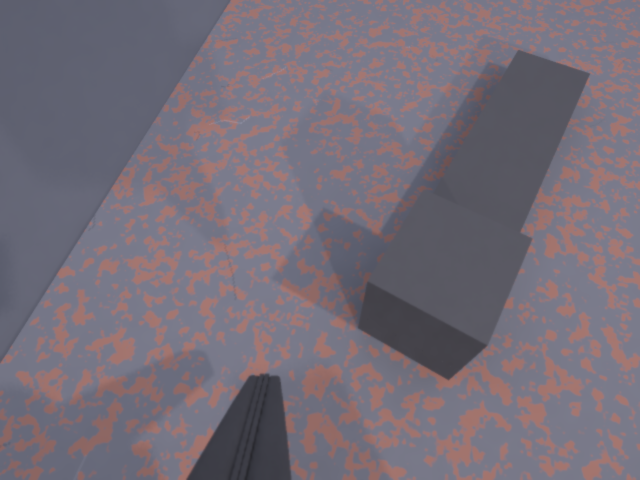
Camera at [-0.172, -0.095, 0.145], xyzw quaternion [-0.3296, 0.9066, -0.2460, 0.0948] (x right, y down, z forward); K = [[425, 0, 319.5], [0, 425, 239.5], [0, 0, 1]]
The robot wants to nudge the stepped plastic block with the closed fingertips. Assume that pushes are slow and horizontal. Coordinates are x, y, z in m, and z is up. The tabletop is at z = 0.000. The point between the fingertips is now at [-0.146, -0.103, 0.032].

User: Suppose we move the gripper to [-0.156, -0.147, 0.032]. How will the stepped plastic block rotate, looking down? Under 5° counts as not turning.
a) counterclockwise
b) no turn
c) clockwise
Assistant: b

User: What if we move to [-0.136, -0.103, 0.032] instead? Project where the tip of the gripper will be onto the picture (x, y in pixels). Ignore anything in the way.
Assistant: [238, 361]
